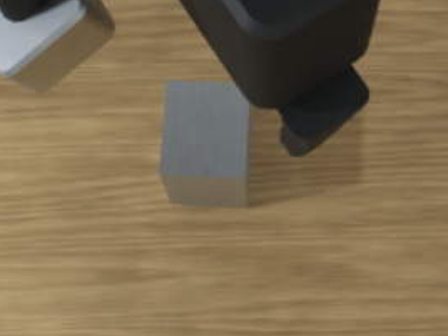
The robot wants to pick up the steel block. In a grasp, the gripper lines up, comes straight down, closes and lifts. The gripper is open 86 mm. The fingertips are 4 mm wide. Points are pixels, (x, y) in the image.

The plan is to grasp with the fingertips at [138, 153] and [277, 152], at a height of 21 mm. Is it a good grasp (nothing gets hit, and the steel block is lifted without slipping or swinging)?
Yes.
